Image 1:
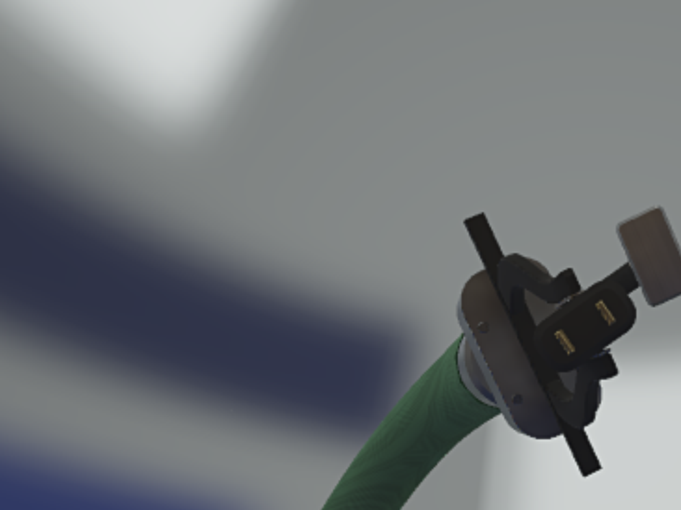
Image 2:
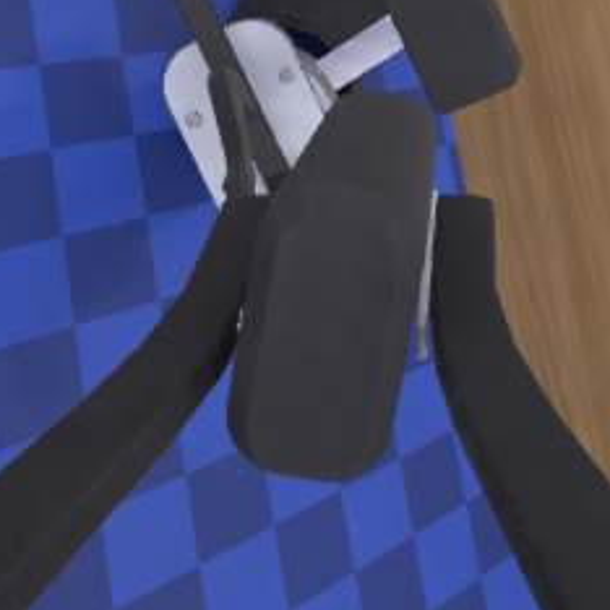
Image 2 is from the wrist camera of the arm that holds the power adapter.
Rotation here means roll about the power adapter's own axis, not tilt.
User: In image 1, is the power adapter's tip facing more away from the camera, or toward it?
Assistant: toward
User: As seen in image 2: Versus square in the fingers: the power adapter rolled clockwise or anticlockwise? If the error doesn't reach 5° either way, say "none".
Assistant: clockwise
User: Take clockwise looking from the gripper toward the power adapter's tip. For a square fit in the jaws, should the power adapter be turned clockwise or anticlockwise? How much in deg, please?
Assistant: anticlockwise, 11°
